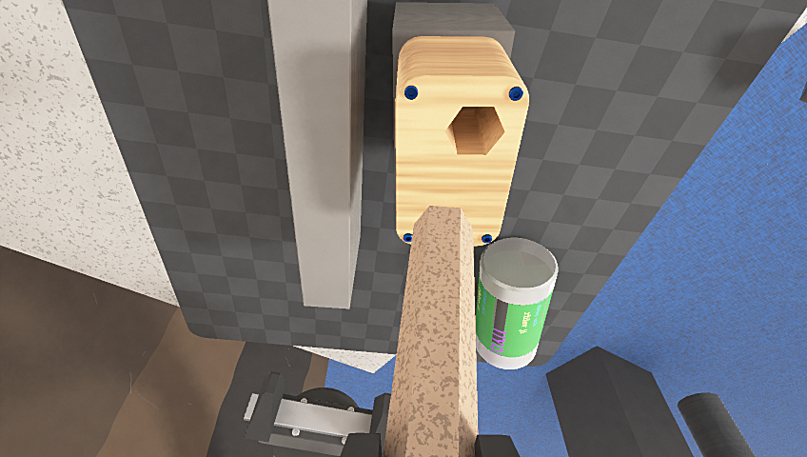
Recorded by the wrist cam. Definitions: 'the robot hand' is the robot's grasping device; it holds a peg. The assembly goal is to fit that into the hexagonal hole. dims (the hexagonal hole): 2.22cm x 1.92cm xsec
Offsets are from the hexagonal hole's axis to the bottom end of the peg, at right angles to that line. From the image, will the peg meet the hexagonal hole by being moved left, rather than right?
No
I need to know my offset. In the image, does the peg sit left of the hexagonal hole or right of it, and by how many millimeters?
Left of it, 16.1 mm
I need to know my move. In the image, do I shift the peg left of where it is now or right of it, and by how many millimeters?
Right of it, 16.1 mm
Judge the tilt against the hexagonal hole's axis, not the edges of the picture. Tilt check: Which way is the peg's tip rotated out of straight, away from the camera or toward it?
The tip is rotated 2° toward the camera.
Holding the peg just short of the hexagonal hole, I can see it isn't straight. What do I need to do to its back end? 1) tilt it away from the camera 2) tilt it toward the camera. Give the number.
2
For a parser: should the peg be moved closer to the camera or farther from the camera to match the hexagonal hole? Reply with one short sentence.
It should be moved closer to the camera.
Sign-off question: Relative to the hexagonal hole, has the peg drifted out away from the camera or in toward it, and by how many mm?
Out away from the camera, 11.8 mm
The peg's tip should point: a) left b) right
a
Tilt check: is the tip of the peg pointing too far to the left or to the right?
right
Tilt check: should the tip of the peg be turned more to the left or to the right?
left
